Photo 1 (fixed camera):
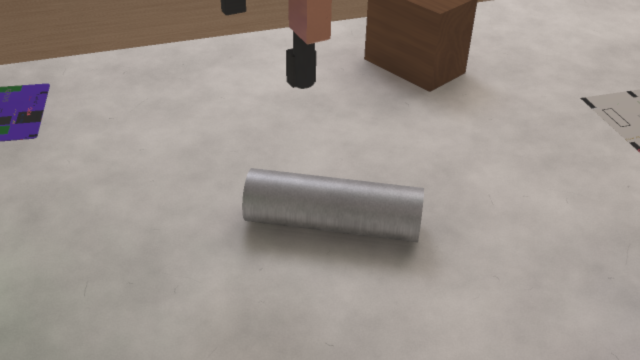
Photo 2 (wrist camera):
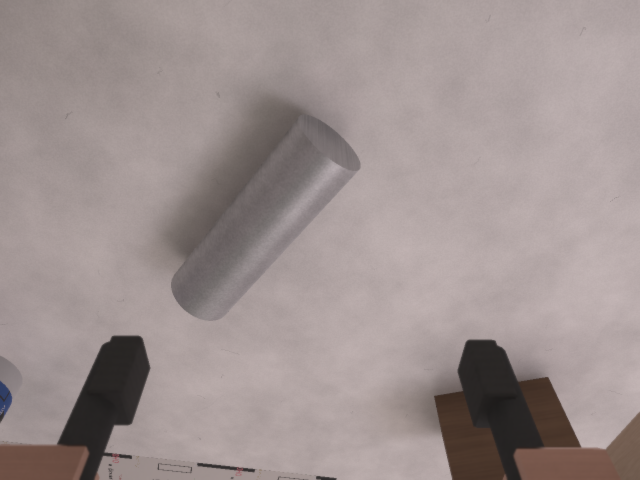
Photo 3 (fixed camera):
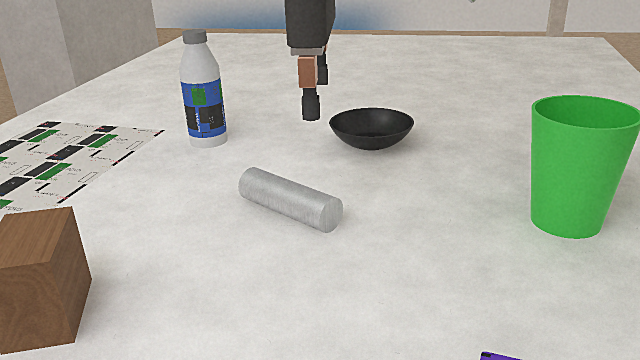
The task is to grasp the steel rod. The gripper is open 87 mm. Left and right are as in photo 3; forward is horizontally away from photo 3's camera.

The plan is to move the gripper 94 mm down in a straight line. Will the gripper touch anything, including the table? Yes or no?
No
